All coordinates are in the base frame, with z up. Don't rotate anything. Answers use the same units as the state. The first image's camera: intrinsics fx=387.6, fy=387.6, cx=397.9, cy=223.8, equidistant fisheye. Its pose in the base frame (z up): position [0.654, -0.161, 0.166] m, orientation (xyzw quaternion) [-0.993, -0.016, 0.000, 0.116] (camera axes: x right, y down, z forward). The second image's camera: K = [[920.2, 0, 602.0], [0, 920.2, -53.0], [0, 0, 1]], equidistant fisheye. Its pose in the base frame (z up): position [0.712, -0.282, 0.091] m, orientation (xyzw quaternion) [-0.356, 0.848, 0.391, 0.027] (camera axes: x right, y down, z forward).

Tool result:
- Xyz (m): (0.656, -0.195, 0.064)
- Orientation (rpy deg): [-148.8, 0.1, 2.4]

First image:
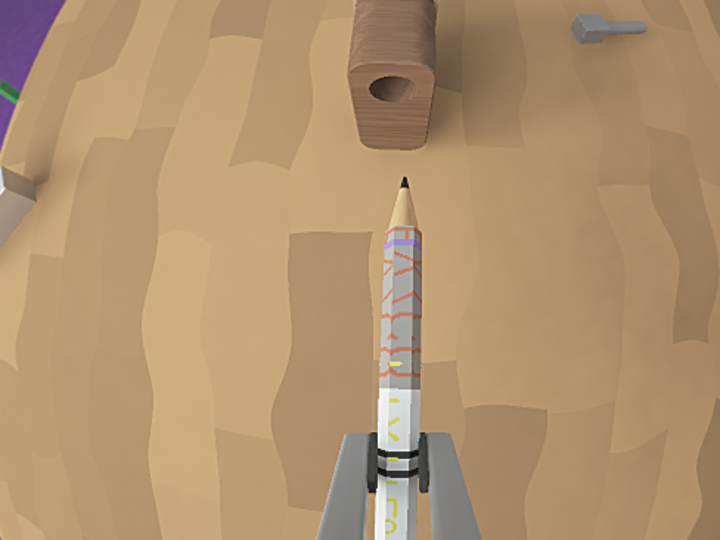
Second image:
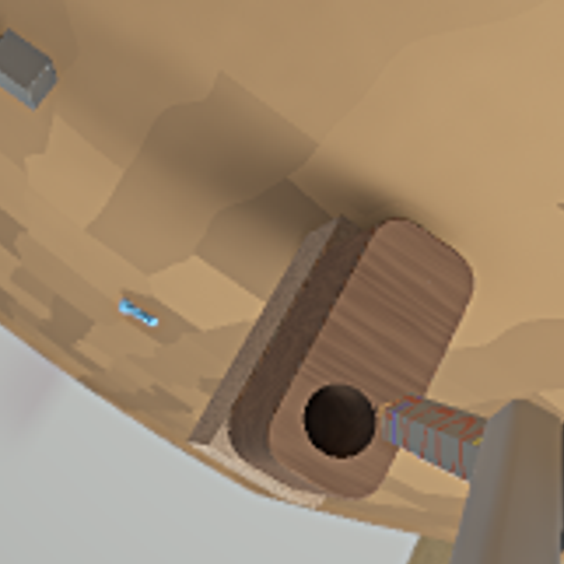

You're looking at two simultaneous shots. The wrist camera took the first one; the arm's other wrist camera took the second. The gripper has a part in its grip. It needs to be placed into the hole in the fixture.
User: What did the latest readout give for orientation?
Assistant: [-148.8, 0.1, 2.4]

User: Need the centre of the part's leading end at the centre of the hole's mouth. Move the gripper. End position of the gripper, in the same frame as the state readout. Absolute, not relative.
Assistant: (0.651, -0.163, 0.064)

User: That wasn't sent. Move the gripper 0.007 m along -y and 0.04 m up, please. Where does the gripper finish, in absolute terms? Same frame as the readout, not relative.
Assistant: (0.656, -0.202, 0.104)
